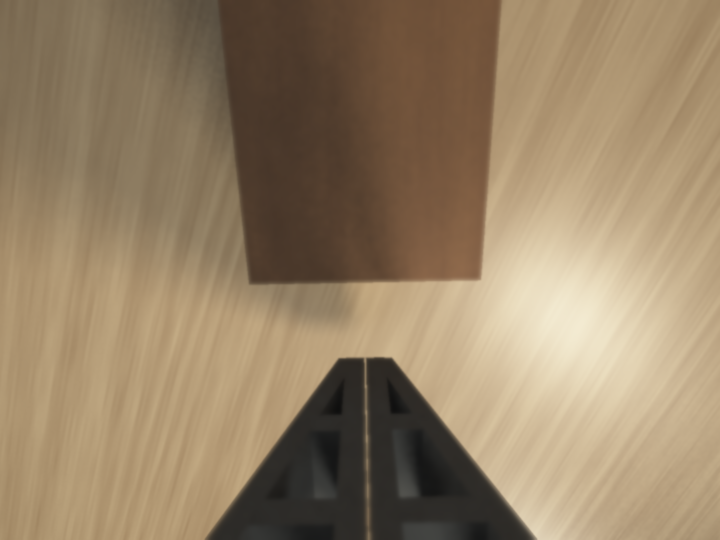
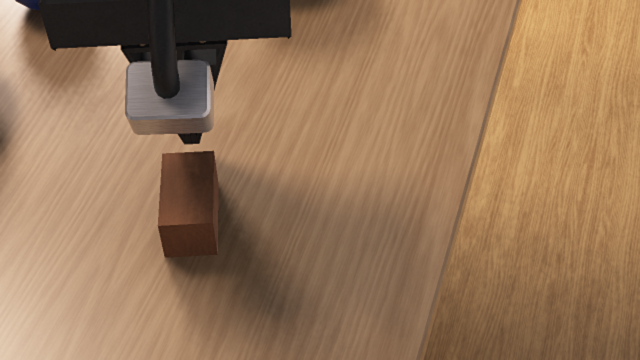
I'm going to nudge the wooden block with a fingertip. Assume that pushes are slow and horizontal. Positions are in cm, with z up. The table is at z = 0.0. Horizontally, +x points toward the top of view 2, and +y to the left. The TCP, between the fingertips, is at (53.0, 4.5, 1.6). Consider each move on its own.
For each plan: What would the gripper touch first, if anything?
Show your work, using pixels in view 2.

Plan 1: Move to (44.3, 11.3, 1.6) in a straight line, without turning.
Path of the gripper's tip: (192, 139) to (66, 244)
Height above the table: 1.6 cm to 1.6 cm
After 2.7 cm, a finger hits the wooden block at (167, 153).
Answer: The wooden block

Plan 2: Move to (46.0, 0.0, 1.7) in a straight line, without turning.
Path of the gripper's tip: (192, 139) to (255, 220)
Height above the table: 1.6 cm to 1.7 cm
After 2.4 cm, a finger hits the wooden block at (201, 152).
Answer: The wooden block
